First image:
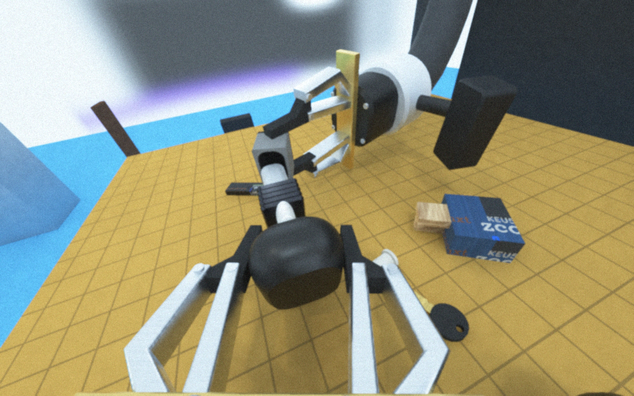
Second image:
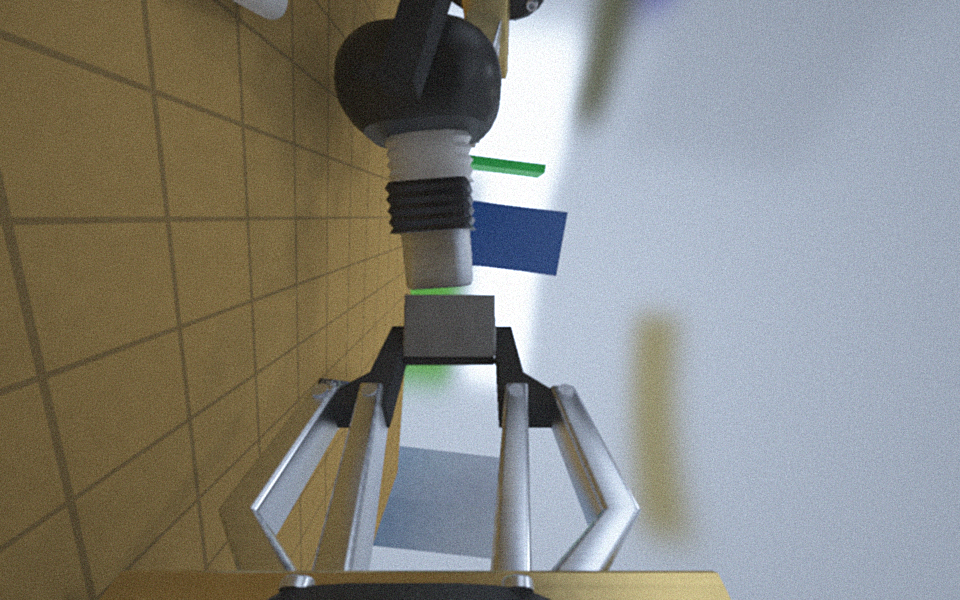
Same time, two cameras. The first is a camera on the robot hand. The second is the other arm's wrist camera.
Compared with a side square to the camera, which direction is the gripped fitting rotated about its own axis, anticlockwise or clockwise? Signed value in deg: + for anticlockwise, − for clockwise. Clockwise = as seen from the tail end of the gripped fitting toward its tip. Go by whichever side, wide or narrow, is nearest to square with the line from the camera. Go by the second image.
-9
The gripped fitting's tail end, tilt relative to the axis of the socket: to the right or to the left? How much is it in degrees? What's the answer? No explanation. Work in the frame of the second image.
left, 6 deg
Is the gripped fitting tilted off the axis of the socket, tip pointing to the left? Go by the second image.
no
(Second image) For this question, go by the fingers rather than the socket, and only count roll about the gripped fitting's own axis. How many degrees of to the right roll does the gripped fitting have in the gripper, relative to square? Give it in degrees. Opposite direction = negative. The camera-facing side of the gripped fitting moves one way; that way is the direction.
1
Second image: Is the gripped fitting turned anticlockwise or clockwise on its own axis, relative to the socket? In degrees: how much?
clockwise, 2 deg
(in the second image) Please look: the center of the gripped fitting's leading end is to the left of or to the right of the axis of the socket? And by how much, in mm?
left, 4.8 mm
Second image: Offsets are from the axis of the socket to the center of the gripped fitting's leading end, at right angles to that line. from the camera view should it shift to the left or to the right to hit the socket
to the right
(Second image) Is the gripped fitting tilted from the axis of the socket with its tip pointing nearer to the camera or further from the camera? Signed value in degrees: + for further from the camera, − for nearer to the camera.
16
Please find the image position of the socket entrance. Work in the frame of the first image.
(273, 168)
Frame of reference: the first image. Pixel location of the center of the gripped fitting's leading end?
(274, 177)
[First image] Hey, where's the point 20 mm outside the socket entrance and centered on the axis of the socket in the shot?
(270, 186)
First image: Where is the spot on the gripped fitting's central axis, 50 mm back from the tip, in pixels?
(289, 231)
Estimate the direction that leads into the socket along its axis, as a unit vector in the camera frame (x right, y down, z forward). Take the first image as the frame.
[-0.03, -0.72, 0.70]
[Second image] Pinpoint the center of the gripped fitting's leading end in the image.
(440, 285)
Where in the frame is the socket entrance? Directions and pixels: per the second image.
(452, 298)
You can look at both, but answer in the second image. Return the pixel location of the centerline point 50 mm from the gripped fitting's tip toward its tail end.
(429, 156)
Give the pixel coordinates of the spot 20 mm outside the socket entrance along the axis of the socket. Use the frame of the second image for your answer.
(452, 250)
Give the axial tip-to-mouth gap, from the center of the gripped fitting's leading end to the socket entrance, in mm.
5.2 mm
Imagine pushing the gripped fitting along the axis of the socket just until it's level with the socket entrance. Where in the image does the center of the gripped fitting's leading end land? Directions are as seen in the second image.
(440, 298)
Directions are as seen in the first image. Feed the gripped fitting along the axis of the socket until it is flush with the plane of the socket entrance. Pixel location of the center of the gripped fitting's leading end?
(274, 172)
